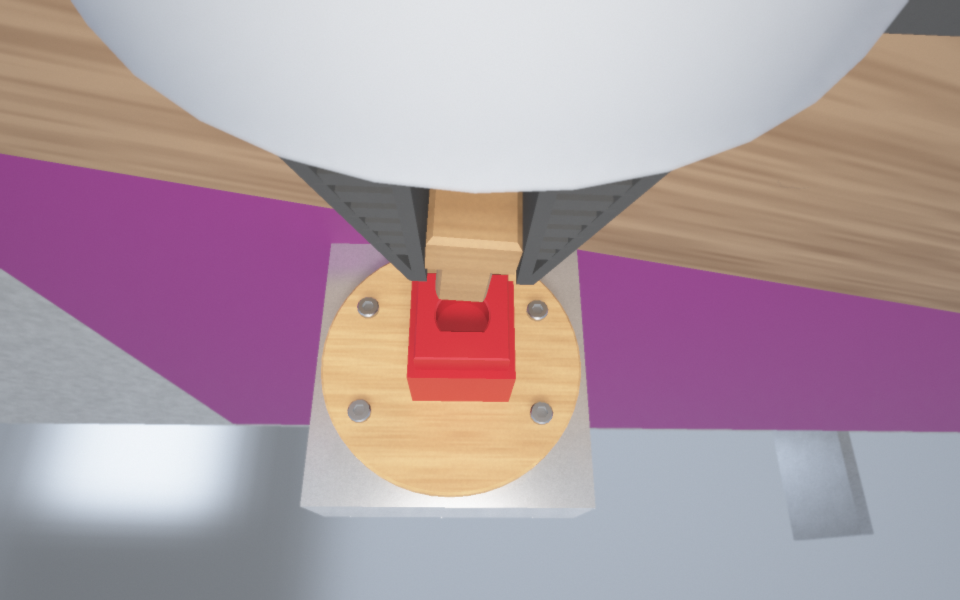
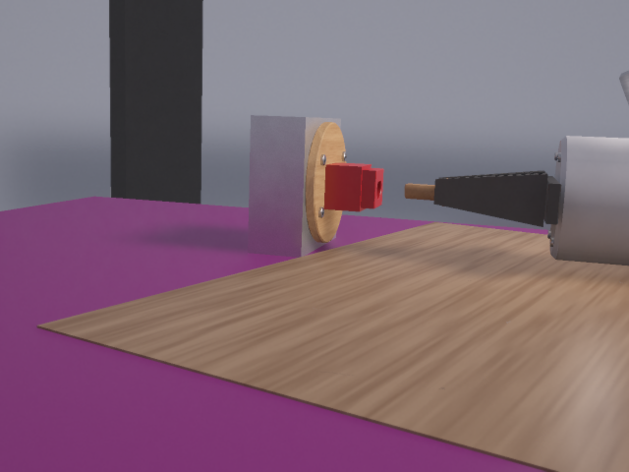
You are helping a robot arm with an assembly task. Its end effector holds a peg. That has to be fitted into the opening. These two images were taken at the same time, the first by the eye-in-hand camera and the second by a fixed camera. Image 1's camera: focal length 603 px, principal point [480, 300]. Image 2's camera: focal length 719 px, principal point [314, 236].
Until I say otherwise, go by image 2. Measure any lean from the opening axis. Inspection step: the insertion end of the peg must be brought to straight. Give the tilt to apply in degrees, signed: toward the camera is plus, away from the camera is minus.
4°
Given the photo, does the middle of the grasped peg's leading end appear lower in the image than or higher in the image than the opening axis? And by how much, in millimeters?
Higher, 0.6 mm
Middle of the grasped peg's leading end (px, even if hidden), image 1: [461, 287]
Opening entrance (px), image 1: [462, 314]
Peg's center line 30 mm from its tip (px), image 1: [475, 209]
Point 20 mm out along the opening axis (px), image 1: [463, 276]
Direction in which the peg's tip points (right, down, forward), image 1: [-0.10, 0.41, 0.91]
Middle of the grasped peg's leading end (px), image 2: [406, 189]
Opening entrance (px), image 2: [379, 188]
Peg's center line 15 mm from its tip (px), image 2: [432, 190]
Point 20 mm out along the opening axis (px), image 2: [413, 190]
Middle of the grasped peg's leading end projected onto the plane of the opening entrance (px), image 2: [379, 187]
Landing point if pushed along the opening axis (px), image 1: [460, 316]
